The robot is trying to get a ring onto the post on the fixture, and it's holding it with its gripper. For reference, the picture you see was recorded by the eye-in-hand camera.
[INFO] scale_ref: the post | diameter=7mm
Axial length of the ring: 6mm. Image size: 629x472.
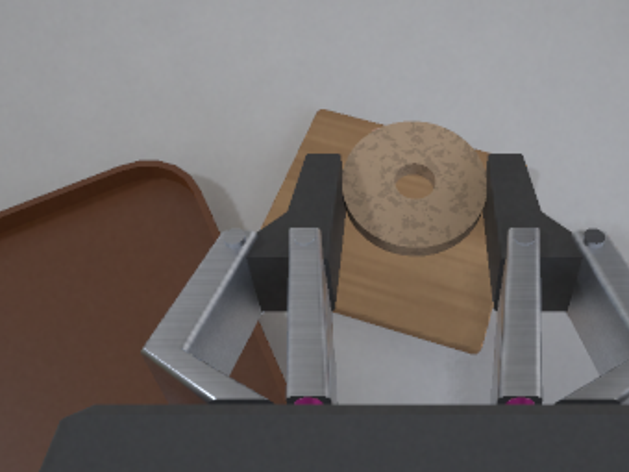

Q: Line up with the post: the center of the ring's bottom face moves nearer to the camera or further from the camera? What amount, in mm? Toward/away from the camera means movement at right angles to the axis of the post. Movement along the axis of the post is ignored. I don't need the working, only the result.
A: further, 18.5 mm
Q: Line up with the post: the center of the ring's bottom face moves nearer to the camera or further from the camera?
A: further
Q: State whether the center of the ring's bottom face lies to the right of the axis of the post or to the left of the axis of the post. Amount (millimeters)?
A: right, 9.0 mm
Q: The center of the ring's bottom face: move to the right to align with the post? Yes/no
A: no
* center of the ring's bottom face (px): (413, 191)
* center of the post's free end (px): (381, 135)
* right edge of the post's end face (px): (390, 135)
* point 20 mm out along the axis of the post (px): (380, 88)
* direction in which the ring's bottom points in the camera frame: [-0.05, 0.48, 0.88]
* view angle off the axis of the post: 36.1°
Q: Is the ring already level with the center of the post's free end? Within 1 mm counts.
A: yes
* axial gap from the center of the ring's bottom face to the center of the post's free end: 0.8 mm
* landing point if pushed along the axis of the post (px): (413, 193)
